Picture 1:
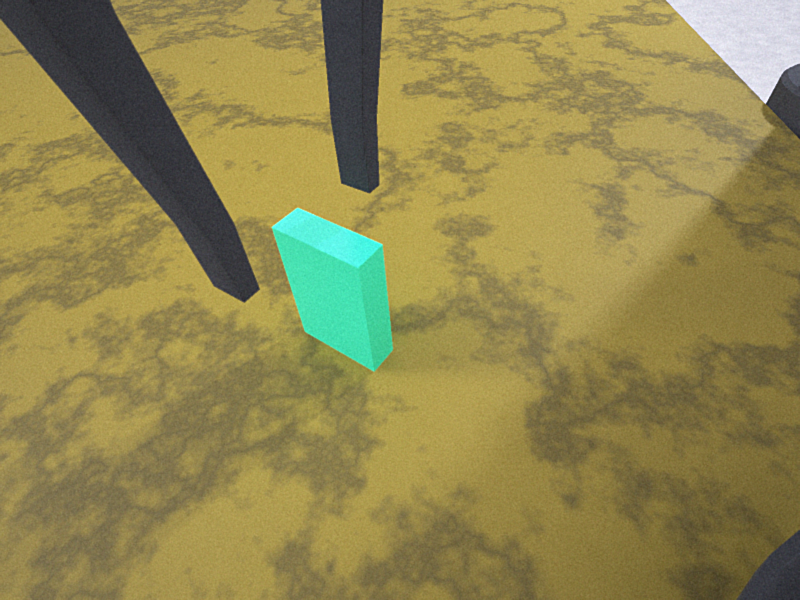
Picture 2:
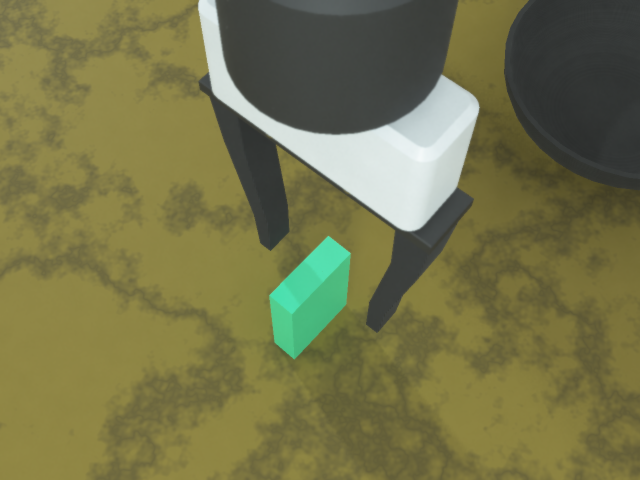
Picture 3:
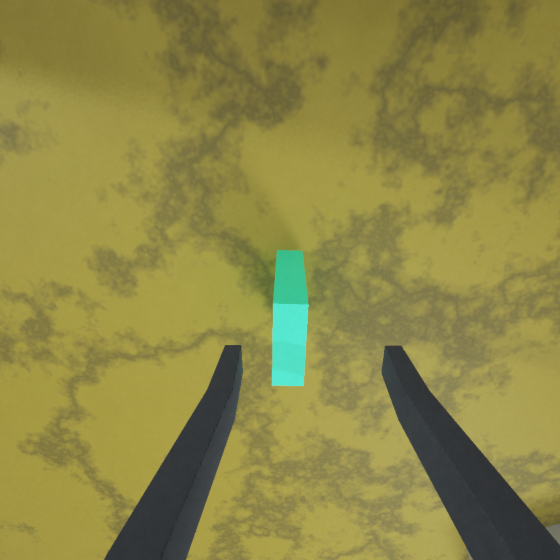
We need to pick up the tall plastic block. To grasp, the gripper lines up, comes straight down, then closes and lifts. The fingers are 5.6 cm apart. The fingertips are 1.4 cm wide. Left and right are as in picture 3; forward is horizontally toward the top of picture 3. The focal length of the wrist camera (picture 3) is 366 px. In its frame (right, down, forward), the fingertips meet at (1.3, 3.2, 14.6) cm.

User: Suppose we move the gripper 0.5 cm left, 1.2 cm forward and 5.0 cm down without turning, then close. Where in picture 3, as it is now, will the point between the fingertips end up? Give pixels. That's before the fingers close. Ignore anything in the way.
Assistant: (297, 280)

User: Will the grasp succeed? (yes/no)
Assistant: yes

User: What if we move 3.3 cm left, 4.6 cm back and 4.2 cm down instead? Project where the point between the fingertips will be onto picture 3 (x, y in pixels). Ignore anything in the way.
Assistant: (245, 380)

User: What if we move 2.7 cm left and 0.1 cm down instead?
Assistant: (245, 356)

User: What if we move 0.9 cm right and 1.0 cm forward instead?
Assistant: (337, 338)
